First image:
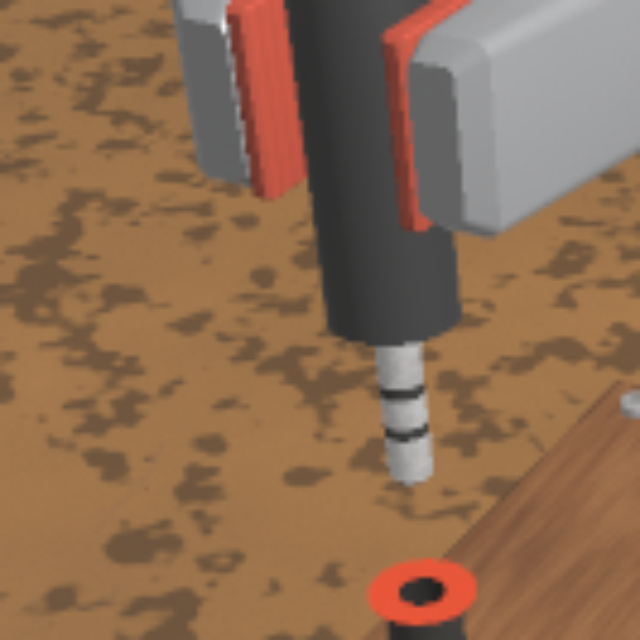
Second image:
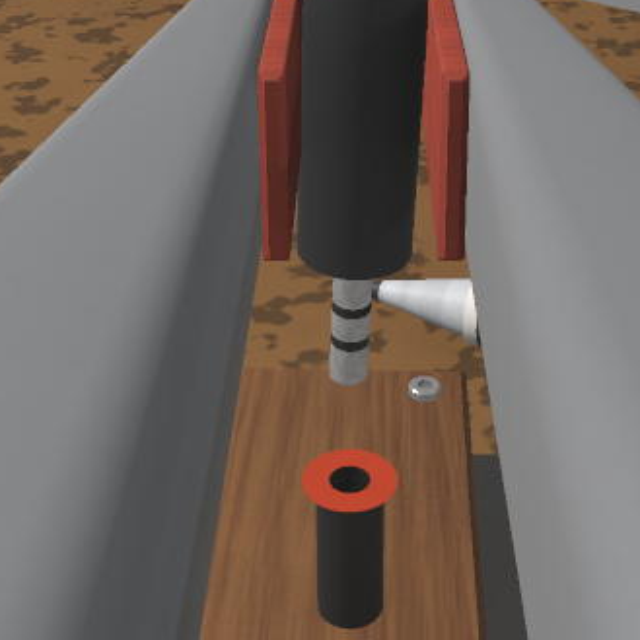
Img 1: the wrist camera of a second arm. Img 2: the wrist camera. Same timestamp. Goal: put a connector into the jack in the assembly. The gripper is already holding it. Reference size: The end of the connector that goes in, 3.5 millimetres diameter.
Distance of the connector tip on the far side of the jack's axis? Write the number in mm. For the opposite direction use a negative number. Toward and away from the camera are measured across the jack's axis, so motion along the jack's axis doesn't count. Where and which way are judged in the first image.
-0.1
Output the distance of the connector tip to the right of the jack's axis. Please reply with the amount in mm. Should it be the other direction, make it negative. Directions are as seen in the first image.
+0.1
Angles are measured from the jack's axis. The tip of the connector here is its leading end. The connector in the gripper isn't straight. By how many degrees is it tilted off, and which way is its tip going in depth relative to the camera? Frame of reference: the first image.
4°, tip toward the camera
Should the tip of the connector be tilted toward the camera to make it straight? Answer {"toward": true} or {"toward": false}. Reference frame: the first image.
{"toward": false}
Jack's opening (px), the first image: (422, 591)
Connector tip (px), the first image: (411, 477)
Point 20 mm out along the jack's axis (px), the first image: (401, 385)
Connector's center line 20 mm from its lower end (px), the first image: (386, 243)
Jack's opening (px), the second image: (349, 479)
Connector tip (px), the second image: (348, 377)
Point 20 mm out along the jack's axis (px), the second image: (349, 297)
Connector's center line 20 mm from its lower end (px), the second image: (357, 188)
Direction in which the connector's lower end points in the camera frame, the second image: [-0.04, 0.92, 0.40]
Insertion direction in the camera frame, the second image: [0.00, 0.94, 0.34]
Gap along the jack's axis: 11.5 mm
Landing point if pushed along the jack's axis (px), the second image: (348, 479)
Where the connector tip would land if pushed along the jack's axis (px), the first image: (423, 591)
